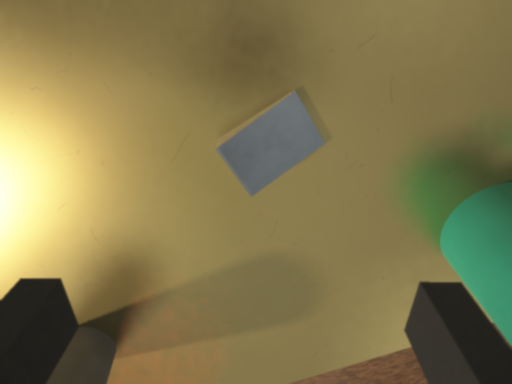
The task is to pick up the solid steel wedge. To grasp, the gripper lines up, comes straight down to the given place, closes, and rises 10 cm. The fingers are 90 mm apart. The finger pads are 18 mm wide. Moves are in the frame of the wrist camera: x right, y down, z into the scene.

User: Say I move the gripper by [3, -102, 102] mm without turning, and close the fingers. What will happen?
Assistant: The fingers miss it, and close on air.

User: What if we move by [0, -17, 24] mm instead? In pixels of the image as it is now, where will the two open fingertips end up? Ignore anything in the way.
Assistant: [112, 226] and [375, 228]

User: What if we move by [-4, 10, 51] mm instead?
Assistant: [130, 282] and [342, 284]

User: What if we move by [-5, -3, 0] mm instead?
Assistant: [55, 286] and [390, 289]
